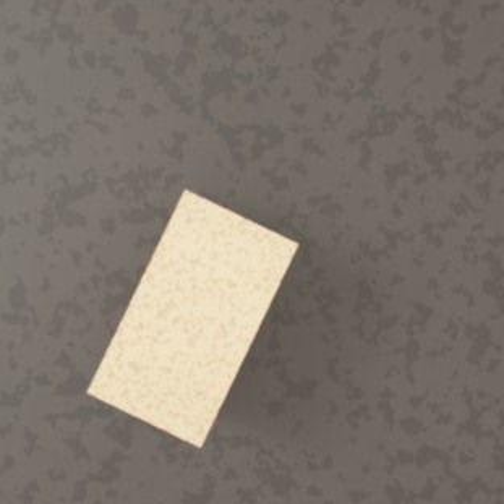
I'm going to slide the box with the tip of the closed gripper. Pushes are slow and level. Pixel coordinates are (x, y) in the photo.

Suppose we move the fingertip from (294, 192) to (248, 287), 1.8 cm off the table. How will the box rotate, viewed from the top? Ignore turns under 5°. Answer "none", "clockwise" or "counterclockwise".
clockwise
